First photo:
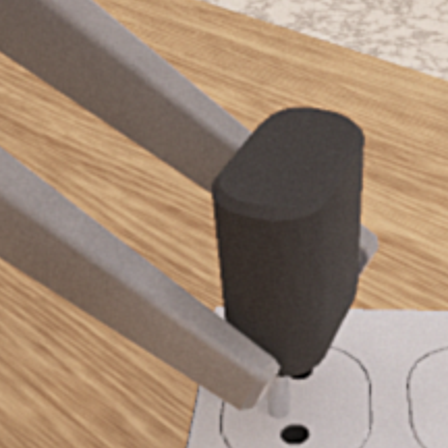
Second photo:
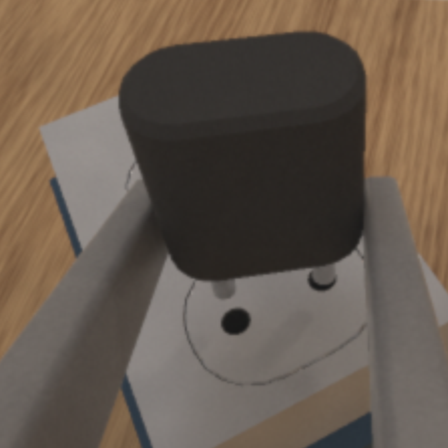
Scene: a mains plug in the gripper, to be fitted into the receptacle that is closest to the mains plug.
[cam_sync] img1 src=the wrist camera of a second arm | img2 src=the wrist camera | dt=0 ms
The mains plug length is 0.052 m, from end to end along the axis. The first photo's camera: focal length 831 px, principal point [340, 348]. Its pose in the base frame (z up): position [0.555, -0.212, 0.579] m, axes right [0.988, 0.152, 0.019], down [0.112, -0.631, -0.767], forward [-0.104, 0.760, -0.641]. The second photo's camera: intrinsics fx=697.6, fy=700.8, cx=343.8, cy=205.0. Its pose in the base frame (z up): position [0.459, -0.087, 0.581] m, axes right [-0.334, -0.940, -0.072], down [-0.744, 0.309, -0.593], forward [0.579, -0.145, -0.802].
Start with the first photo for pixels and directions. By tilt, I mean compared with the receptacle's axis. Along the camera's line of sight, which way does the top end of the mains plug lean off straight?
Toward the camera

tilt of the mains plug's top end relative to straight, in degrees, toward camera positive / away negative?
+4°

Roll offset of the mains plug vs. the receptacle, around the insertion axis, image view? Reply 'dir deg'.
cw 18

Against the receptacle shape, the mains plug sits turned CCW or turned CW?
CW

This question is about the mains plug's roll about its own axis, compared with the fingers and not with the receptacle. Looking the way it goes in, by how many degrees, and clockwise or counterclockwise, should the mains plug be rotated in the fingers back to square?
It should be rotated 9° clockwise back to square.

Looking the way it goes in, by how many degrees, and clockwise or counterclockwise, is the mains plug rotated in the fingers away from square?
It's rotated 9° counterclockwise away from square.
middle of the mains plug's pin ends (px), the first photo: [296, 378]
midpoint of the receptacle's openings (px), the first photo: [297, 401]
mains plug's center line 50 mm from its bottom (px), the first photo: [291, 162]
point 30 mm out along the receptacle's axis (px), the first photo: [294, 282]
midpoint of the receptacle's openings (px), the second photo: [279, 299]
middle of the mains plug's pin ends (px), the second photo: [274, 283]
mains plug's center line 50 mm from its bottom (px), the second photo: [243, 84]
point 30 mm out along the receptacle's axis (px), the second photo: [253, 210]
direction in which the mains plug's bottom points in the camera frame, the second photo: [0.01, 0.62, 0.78]
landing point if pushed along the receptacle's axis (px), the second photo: [279, 299]
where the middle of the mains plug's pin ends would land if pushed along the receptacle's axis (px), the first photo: [297, 401]

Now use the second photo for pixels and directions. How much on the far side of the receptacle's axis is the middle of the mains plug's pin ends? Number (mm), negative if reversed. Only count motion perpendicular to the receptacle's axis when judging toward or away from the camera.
0
